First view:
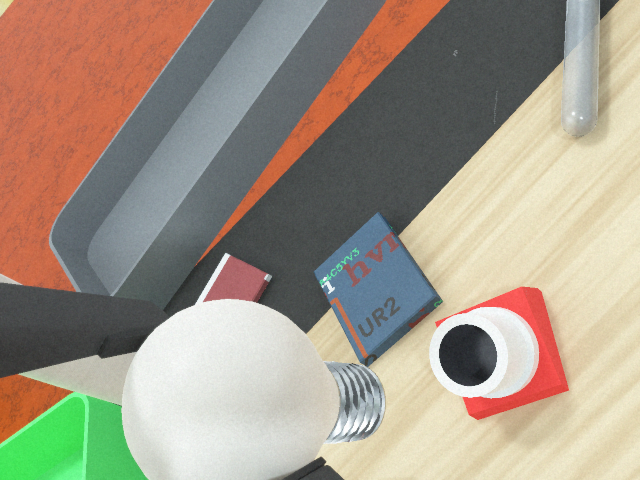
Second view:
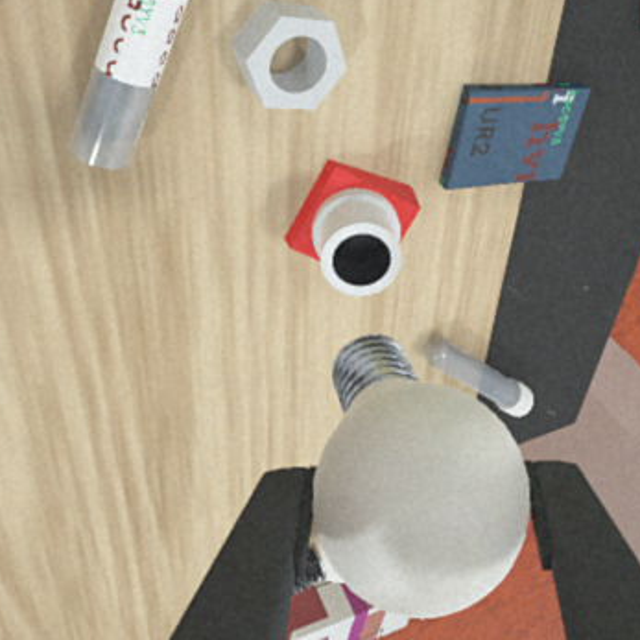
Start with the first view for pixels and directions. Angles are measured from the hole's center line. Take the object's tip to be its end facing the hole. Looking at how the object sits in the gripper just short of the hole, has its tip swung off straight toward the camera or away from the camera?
Its tip has swung 5.1° toward the camera.
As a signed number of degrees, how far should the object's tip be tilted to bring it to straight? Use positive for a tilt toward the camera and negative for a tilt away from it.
-5.1°
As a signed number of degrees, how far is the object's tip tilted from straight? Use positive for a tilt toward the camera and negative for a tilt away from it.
+5.1°
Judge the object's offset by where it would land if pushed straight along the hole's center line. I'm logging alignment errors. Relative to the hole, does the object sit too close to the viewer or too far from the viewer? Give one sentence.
It sits too far from the viewer.
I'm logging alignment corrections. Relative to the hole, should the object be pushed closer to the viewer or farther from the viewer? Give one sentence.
It should be pushed closer to the viewer.
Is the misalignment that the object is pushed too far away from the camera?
Yes
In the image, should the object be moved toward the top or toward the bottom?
Top
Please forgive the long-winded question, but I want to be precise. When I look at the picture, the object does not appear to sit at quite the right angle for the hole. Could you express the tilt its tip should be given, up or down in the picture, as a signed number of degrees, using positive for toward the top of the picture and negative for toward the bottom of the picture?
+6.4°
